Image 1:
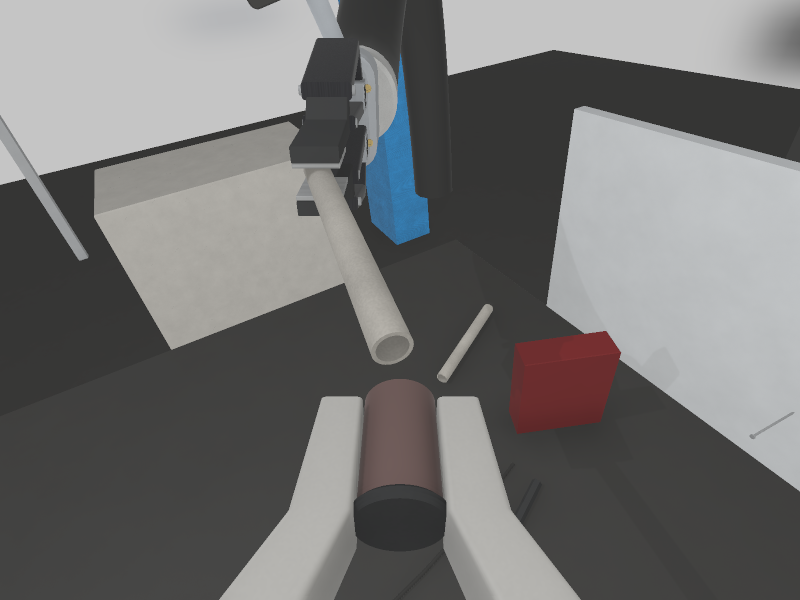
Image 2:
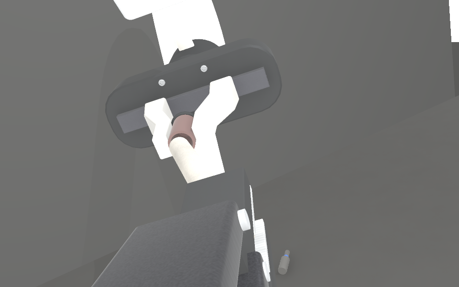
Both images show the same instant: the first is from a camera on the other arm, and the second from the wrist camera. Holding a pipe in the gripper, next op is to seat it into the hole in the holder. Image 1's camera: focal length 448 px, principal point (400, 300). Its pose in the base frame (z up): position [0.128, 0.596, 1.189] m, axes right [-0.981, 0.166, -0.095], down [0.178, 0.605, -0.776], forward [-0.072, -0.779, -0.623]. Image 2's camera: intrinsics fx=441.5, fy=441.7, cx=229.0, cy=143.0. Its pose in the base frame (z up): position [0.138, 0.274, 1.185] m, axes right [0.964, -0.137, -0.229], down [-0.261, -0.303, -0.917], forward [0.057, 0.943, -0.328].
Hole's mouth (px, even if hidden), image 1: (399, 404)
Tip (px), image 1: (392, 348)
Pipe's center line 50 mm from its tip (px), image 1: (349, 248)
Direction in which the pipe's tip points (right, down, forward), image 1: [0.30, 0.61, -0.73]
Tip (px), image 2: (179, 146)
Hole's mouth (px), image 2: (181, 143)
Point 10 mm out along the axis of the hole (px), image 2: (179, 150)
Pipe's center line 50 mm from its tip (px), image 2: (195, 172)
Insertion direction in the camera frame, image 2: [0.00, -0.41, 0.91]
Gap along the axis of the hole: 1.5 cm
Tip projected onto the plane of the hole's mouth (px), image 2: (182, 136)
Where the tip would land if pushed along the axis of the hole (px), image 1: (391, 391)
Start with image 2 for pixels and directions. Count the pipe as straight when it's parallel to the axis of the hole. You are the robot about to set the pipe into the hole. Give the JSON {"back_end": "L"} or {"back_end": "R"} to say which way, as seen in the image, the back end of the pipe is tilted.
{"back_end": "R"}
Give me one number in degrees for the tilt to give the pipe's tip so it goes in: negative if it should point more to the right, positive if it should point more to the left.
-12°
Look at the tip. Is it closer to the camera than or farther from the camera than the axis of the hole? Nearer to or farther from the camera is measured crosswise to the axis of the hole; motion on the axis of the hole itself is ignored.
Closer
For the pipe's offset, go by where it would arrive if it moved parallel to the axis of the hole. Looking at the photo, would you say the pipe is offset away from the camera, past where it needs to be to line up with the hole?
No
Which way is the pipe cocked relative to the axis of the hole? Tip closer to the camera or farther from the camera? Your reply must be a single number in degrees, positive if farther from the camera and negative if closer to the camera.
14
